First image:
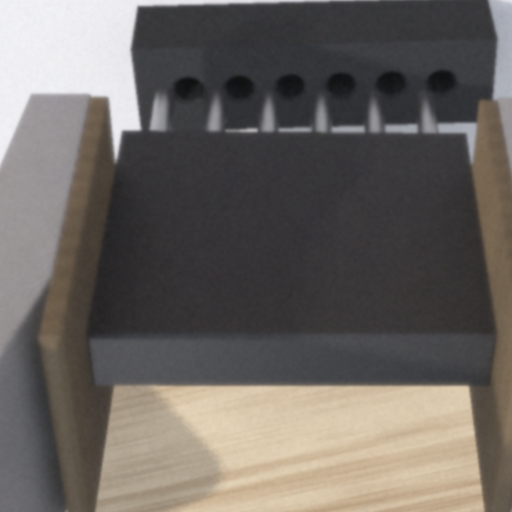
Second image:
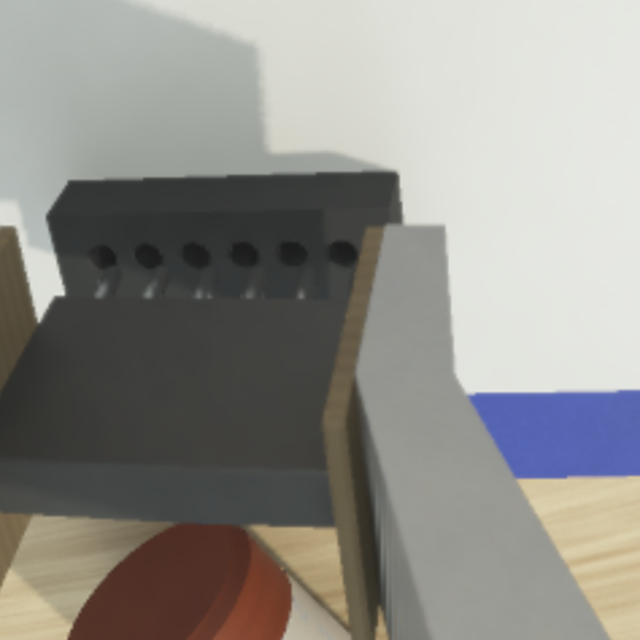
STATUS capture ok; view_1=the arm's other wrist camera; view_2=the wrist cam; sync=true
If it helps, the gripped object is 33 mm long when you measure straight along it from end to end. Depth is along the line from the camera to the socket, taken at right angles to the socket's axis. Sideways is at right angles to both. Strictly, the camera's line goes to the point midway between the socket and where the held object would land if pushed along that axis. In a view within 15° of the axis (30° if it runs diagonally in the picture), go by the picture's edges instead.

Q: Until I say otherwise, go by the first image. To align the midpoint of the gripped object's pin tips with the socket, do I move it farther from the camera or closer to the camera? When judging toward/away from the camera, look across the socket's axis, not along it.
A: Farther
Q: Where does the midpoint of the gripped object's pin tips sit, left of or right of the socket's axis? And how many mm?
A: Left, 2.0 mm
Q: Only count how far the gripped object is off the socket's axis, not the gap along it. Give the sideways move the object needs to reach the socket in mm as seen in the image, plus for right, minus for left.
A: +2.0 mm
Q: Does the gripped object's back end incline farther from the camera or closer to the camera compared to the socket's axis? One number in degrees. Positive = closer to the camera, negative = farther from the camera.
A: -1
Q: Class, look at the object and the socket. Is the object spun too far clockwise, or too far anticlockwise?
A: clockwise
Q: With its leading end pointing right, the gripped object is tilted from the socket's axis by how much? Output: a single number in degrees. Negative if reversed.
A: 1
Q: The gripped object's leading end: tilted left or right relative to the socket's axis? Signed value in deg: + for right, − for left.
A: 1
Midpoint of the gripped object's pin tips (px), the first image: (295, 96)
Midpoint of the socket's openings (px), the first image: (315, 86)
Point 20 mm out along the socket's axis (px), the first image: (320, 226)
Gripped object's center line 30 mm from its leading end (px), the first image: (292, 333)
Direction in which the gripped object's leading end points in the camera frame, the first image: [-0.02, -0.59, 0.80]
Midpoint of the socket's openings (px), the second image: (218, 257)
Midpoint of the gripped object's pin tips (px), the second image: (234, 275)
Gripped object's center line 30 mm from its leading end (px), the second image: (162, 472)
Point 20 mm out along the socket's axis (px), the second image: (169, 376)
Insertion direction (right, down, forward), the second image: [0.02, -0.50, 0.86]
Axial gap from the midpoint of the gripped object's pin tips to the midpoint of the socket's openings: 2.4 mm
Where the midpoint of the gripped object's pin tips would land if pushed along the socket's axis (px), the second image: (239, 262)
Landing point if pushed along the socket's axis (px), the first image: (295, 81)
